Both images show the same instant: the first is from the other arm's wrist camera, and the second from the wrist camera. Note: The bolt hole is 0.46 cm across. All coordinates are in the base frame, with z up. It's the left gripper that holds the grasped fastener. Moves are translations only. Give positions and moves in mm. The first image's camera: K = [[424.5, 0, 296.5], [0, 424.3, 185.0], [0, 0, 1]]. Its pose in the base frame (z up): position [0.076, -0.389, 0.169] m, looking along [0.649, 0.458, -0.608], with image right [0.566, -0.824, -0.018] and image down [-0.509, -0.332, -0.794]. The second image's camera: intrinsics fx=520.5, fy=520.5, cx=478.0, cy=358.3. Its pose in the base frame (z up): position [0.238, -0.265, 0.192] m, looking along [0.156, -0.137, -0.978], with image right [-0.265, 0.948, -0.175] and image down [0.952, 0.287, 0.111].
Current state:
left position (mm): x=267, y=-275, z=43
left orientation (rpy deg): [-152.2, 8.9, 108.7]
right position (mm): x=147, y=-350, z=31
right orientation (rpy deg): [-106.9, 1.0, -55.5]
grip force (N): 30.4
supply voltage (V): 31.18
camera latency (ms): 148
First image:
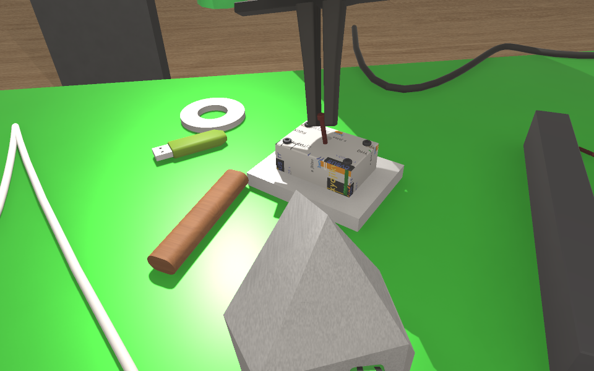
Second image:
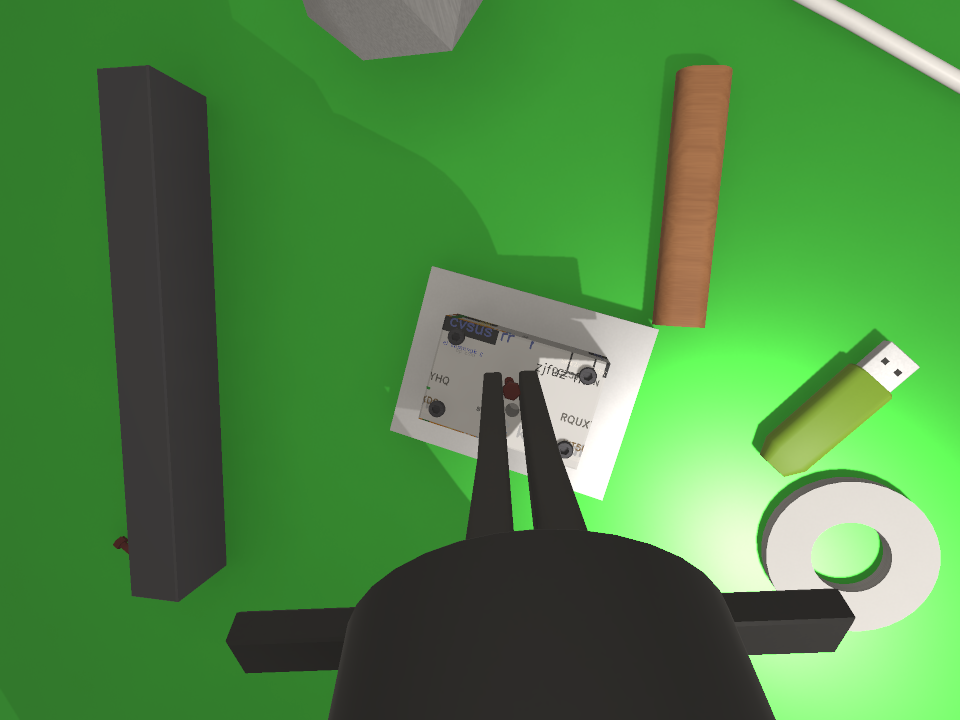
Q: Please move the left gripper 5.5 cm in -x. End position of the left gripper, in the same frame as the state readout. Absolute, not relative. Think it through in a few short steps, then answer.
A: Now at x=267, y=-275, z=43
Move by x=-55, y=0, z=0
x: 267 - 55 = 212
y: -275 + 0 = -275
z: 43 + 0 = 43
So: x=212, y=-275, z=43
